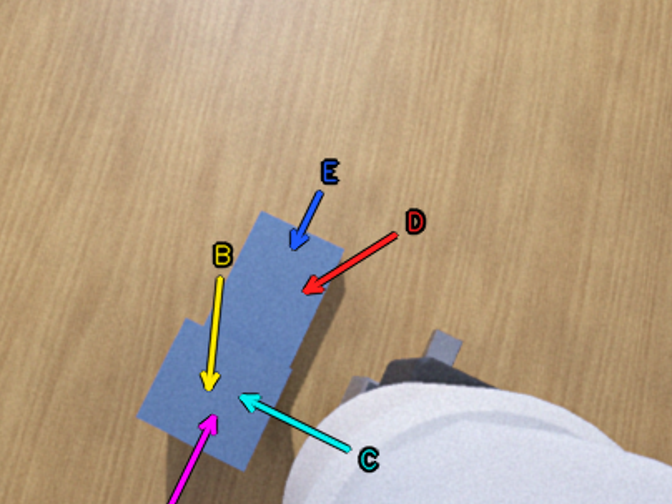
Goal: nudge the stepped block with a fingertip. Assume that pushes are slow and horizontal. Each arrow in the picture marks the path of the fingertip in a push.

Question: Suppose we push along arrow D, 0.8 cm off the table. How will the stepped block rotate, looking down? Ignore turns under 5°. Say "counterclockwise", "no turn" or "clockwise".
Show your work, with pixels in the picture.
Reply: The push goes from (394, 235) to (306, 290).
In the picture, it goes mostly left.
The center of mass is at (236, 362).
The push's line passes above the center of mass.
Pushing left, above the center of mass, turns it counterclockwise.
Answer: counterclockwise
